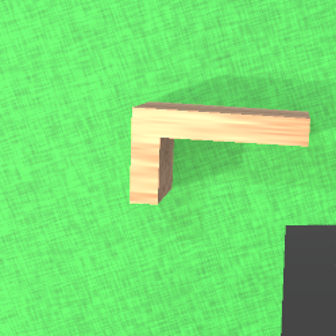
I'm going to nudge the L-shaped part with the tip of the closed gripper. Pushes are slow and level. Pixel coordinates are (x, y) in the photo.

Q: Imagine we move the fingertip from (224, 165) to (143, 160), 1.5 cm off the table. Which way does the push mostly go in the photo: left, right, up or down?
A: left

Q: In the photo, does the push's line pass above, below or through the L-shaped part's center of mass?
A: Below it

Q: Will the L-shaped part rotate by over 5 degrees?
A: Yes
